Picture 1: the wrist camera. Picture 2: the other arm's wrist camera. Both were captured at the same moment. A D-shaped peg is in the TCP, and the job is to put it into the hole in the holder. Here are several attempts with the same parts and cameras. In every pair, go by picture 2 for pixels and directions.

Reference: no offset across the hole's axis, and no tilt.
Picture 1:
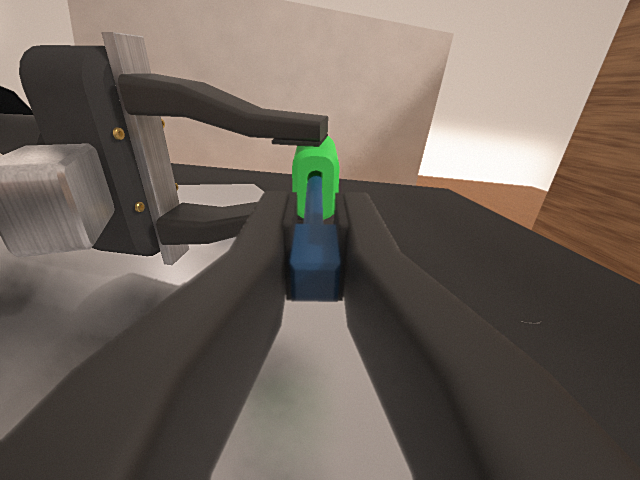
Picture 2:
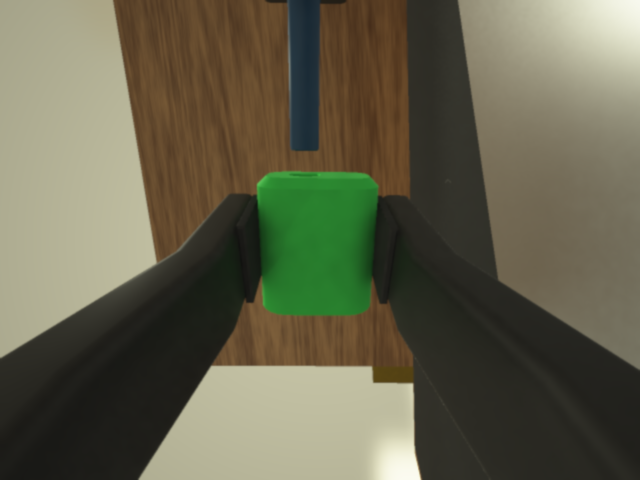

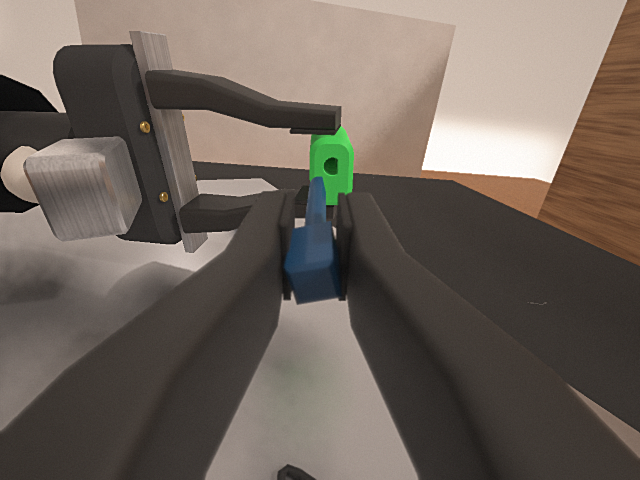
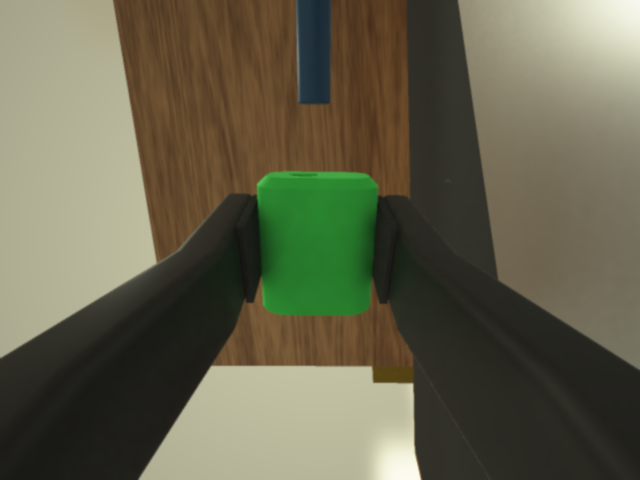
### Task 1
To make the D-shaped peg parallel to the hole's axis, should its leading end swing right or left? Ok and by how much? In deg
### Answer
left, 0.7°
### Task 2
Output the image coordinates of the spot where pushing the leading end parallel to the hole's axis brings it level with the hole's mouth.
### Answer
(313, 177)
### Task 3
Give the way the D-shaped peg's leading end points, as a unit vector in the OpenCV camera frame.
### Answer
[0.00, 0.94, 0.33]
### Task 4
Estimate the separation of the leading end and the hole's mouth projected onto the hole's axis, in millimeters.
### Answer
16.4 mm

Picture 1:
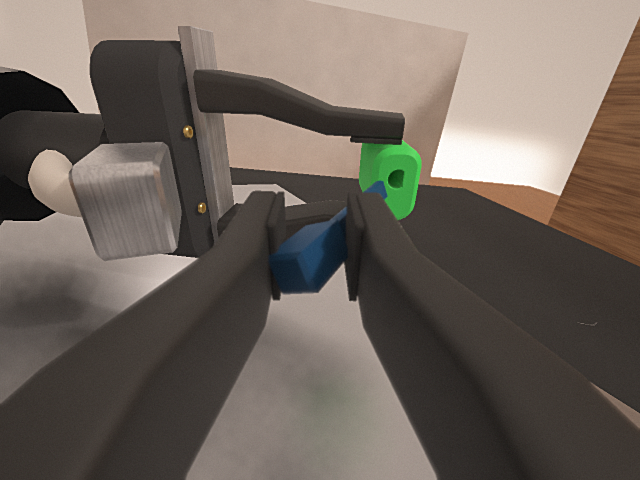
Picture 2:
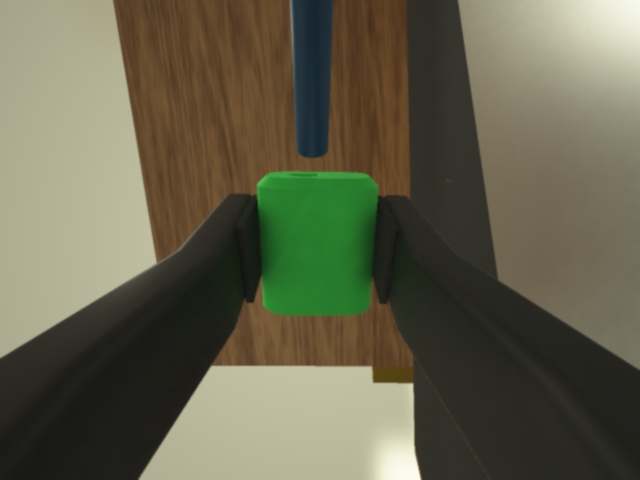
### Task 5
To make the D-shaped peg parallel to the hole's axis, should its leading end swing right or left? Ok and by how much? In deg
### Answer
left, 0.7°
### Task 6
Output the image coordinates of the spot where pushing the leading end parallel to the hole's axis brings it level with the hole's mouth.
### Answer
(312, 178)
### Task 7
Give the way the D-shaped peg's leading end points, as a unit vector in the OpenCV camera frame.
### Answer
[-0.01, 0.69, 0.73]
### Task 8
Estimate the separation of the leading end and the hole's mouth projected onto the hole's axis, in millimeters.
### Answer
6.3 mm

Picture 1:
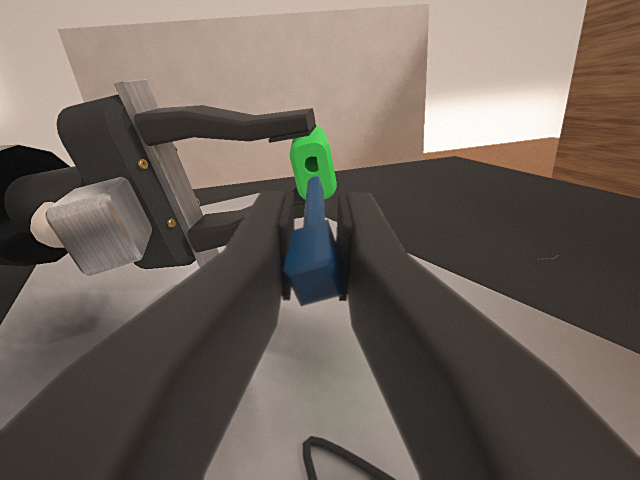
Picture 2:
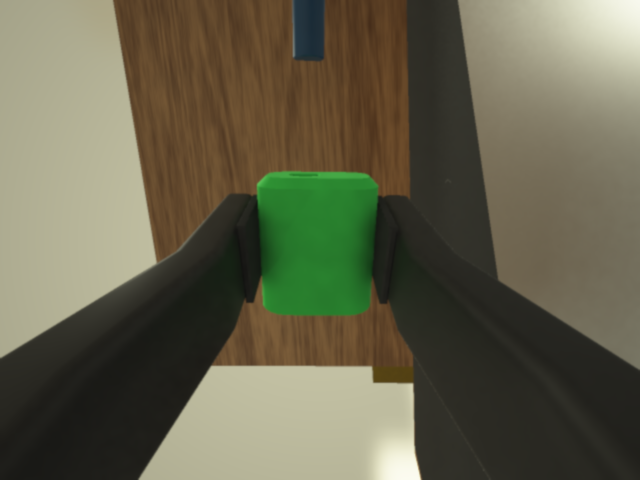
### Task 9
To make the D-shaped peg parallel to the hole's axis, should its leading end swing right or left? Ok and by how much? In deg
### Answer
0.0°
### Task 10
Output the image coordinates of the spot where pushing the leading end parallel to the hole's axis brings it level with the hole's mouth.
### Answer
(308, 174)
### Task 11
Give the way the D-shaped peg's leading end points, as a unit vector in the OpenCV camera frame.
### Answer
[-0.01, 0.94, 0.34]
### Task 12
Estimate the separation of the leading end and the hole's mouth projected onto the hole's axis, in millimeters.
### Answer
26.6 mm

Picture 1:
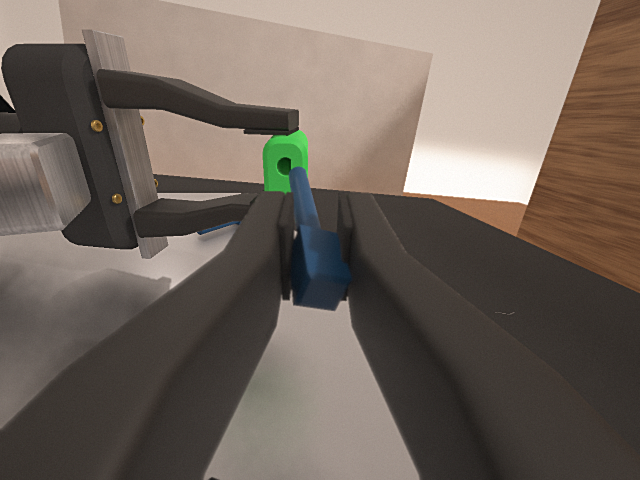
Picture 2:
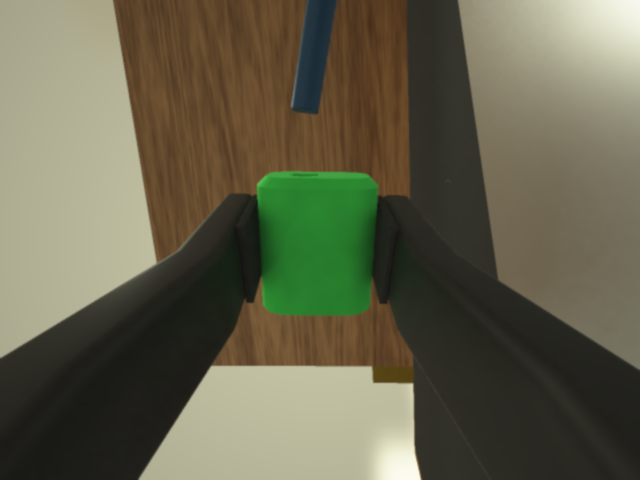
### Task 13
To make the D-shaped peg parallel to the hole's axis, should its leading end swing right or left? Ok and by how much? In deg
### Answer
right, 9.8°
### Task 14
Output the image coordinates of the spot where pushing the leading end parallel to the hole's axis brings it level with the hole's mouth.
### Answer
(304, 172)
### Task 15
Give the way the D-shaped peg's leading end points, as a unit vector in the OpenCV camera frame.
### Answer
[-0.18, 0.96, 0.19]
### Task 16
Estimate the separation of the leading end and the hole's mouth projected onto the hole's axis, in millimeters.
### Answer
15.6 mm
